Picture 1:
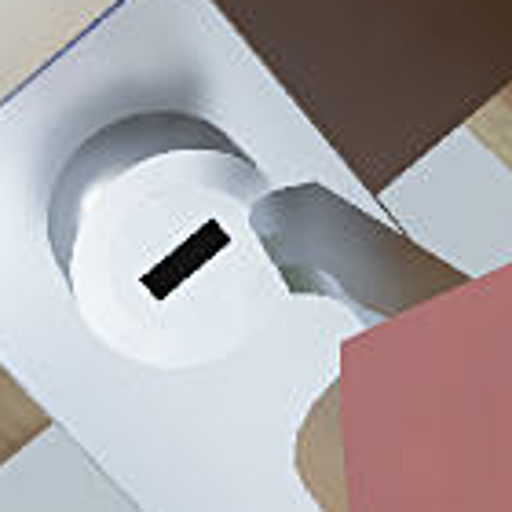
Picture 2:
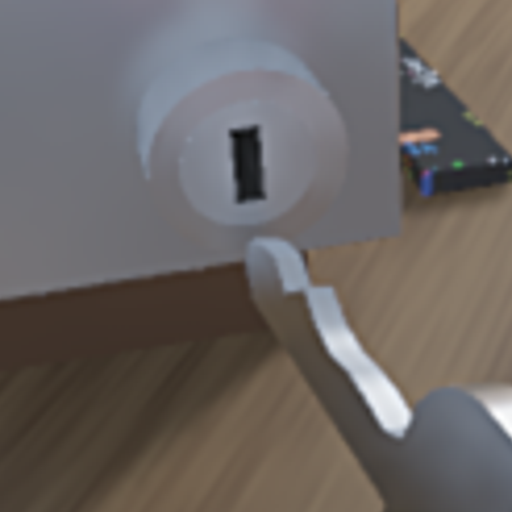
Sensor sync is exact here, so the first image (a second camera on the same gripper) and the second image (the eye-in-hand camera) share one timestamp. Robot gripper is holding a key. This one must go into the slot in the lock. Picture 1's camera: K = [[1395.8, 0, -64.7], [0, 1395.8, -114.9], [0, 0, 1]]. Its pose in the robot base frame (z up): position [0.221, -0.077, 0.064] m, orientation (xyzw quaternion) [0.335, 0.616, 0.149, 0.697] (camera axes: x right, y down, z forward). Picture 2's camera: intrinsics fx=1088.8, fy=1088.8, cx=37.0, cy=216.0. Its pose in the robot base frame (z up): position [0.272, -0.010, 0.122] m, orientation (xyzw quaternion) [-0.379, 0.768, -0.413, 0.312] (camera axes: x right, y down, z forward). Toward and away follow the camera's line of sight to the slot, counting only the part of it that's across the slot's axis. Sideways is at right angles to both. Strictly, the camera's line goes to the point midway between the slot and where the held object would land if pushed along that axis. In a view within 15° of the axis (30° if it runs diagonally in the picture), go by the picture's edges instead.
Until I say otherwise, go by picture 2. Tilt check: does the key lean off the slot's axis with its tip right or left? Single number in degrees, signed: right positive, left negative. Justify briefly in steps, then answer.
Tip at (259, 249)
30 mm back along its center line: (396, 444)
If it were straight, that would be at (338, 434)
The difference has a component of 48.9 px right
At about 12.65 px/mm, that's 48.9 / 12.65 = 3.9 mm
Its tail end leans asin(3.9 / 30) = 7° that way, so its tip points left
Final answer: -7
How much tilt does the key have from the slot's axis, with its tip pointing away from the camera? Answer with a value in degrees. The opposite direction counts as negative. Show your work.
If it were straight, the key would be seen about 32° from end-on
It's seen about 40° from end-on
Its tail end leans 40 - 32 = 8° away from the camera, so its tip points toward the camera
Final answer: -8
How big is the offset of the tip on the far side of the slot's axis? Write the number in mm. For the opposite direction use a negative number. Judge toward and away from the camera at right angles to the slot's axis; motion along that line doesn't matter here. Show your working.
Picture 2: tip at (259, 249), slot at (247, 165)
Picture 1: tip at (270, 210), slot at (185, 259)
Let g be the gap along the axis, d the offset away from picture 2's camera, and s the offset to the right in picture 2
s ≈ -2.4 mm
In picture 2 it looks 8.5 mm out along the axis: 0.47 g + 0.88 d + 0.02 s = 8.5
In picture 1 it looks 0.7 mm out along the axis: 0.52 g - 0.33 d - 0.79 s = 0.7
Solving: g = 2.9 mm, d = 8.2 mm
Final answer: +8.2
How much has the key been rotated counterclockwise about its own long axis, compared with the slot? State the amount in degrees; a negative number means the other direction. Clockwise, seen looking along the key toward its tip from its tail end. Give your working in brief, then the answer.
Across its tip, its midline runs from (247, 250) to (271, 248)
Matched to the slot, that would run from (247, 252) to (271, 246)
So it's rolled about 11° clockwise
Final answer: -11
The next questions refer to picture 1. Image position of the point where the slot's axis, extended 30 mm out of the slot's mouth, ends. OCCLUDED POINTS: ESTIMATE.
(323, 456)
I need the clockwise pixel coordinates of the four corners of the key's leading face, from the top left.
(251, 204), (275, 189), (289, 215), (266, 230)
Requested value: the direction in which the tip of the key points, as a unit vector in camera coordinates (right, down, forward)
[-0.10, -0.02, 1.00]
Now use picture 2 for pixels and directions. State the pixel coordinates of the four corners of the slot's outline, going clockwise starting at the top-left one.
(229, 129), (259, 124), (265, 199), (236, 204)
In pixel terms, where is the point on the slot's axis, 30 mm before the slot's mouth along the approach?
(324, 327)
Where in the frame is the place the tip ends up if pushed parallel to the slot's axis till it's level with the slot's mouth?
(254, 236)
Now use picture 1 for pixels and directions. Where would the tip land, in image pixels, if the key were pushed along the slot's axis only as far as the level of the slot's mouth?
(258, 197)
